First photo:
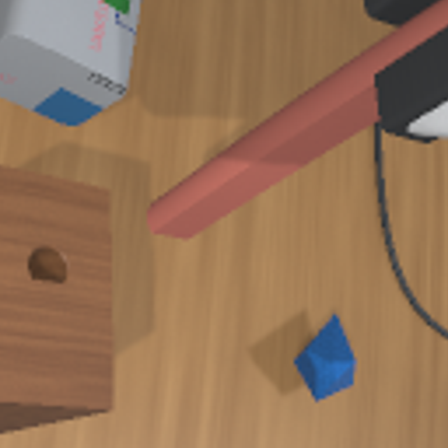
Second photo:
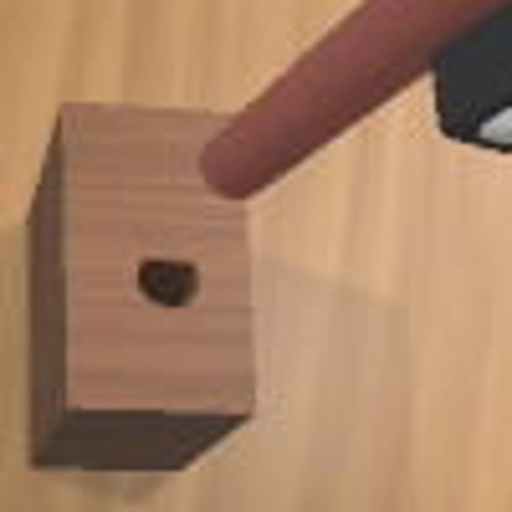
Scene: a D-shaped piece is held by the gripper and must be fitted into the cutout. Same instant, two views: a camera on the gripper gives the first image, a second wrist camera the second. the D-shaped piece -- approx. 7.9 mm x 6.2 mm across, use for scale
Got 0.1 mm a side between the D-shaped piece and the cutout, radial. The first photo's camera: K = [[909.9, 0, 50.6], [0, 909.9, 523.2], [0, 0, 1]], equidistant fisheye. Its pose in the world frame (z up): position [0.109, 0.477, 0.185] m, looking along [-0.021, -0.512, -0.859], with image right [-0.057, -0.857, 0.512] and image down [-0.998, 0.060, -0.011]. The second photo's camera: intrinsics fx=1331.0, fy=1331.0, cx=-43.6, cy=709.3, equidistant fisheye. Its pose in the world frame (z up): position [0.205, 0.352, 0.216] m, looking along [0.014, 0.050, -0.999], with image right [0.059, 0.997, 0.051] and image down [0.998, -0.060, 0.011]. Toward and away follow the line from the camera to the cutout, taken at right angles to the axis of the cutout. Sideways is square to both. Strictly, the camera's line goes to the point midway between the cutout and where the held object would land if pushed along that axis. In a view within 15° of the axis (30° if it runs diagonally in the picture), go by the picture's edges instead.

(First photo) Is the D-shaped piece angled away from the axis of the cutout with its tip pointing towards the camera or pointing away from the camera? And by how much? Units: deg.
away, 1°
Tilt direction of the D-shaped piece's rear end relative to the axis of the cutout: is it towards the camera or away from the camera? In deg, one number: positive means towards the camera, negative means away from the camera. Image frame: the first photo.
+1
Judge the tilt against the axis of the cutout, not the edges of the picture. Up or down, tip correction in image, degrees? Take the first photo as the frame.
Up 7°
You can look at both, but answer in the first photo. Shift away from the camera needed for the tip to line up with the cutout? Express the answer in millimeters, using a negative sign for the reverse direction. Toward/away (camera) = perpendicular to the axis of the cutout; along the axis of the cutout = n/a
+1
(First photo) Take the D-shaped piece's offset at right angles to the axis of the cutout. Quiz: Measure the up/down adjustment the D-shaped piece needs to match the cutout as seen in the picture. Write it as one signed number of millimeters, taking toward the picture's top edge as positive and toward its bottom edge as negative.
+2 mm
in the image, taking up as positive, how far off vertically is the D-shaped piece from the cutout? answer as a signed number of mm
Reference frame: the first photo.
-2 mm
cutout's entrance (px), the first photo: [48, 267]
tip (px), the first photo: [168, 223]
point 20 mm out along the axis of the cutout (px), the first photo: [111, 238]
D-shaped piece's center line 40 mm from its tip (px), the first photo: [351, 100]
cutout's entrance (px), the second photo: [168, 278]
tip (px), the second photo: [234, 166]
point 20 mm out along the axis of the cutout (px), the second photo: [202, 228]
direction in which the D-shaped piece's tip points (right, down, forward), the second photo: [-0.13, -0.12, 0.98]
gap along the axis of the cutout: 35 mm
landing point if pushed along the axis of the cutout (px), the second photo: [168, 264]
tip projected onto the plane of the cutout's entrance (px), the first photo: [48, 277]
